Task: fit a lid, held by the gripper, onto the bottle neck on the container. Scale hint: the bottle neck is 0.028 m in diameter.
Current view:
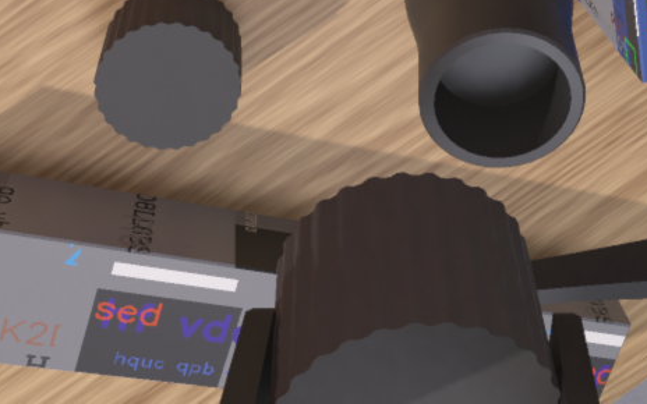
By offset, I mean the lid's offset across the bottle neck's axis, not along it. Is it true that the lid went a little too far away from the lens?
Yes

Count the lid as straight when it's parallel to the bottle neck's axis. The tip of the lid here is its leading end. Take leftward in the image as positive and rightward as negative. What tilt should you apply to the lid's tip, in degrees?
-4°

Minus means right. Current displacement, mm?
16.1 mm
